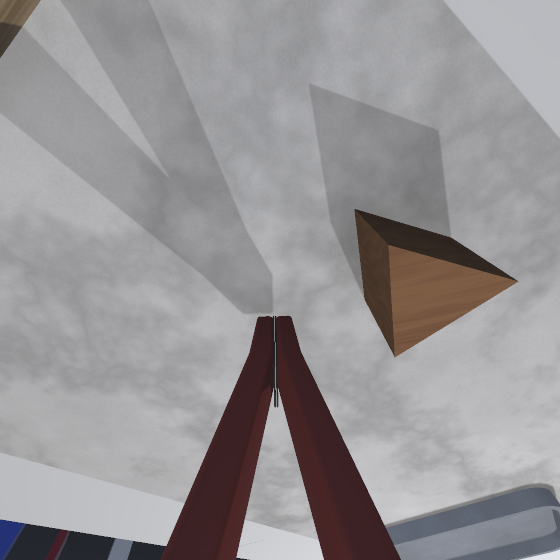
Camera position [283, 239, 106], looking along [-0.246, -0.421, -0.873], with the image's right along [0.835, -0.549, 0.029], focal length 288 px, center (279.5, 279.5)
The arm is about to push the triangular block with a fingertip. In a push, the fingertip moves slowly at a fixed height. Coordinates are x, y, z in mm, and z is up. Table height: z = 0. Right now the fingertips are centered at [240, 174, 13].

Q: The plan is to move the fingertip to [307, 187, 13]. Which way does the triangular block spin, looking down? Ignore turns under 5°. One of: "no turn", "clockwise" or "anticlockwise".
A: clockwise

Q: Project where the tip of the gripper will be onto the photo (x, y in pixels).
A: [415, 222]

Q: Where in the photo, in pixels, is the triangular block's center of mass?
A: [408, 271]

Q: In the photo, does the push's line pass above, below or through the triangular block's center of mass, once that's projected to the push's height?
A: Above it

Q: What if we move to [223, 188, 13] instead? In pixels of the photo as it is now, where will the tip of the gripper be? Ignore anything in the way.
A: [219, 332]

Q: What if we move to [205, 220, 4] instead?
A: [138, 285]
